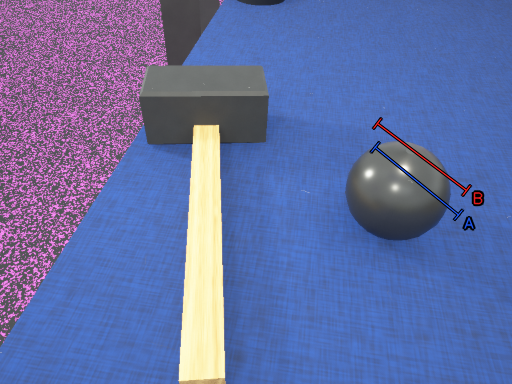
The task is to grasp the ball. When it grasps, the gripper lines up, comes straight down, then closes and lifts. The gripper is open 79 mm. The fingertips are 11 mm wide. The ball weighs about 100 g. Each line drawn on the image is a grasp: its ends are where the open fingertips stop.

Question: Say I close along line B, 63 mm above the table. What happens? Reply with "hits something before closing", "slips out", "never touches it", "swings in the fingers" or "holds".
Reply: slips out
